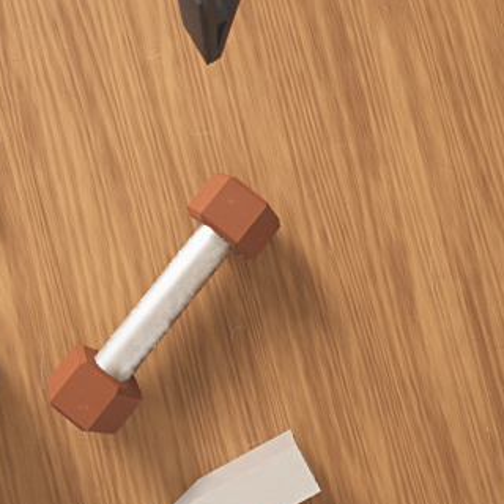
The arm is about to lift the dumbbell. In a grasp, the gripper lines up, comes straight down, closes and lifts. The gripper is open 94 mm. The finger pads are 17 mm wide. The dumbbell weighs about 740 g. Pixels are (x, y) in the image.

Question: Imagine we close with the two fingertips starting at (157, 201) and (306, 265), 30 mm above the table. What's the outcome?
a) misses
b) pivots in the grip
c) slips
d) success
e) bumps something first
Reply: c
